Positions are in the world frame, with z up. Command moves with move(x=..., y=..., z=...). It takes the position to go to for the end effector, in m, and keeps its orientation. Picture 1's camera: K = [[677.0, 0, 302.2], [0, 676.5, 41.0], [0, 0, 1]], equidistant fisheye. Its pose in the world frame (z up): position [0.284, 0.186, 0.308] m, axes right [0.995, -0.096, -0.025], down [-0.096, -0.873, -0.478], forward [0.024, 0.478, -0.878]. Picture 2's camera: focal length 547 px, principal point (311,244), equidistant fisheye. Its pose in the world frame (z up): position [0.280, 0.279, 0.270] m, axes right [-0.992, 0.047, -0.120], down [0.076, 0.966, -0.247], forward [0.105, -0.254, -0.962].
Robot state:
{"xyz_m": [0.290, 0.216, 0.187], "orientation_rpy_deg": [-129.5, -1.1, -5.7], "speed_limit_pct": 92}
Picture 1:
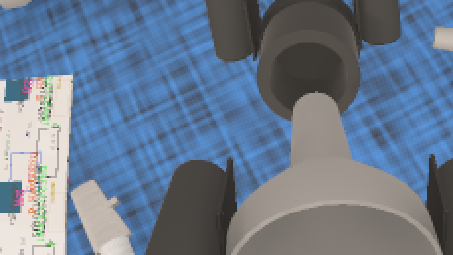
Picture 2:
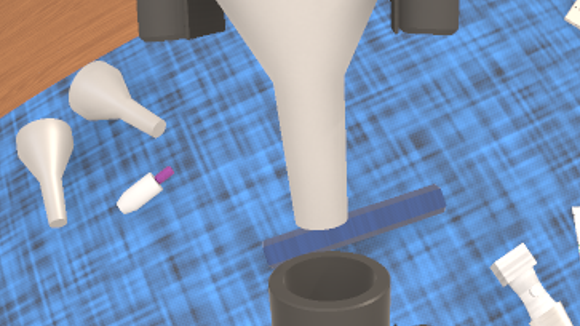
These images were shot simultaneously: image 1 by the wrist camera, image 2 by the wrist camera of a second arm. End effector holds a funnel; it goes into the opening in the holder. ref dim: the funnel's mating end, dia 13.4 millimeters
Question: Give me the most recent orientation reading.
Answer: [-129.5, -1.1, -5.7]
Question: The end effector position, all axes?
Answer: [0.290, 0.216, 0.187]
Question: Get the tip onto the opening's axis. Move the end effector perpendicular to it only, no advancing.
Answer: move(x=0.289, y=0.218, z=0.190)
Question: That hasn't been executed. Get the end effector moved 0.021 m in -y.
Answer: move(x=0.290, y=0.195, z=0.187)
